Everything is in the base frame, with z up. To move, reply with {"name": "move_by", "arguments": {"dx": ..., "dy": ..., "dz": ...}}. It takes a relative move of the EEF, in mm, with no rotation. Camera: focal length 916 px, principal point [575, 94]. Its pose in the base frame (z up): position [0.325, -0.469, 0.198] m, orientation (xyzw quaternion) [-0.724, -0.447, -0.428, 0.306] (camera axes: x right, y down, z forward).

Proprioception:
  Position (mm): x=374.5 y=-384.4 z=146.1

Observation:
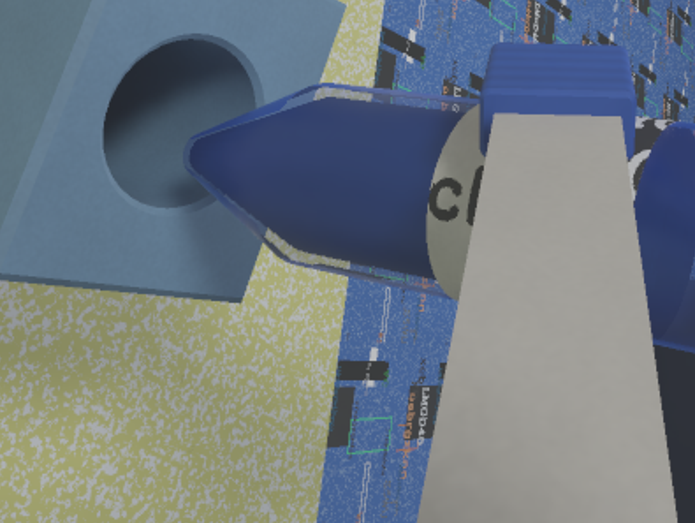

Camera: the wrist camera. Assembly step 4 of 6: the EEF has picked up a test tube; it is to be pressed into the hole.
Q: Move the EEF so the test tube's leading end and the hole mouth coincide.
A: {"name": "move_by", "arguments": {"dx": -2.0, "dy": 6.1, "dz": -7.4}}
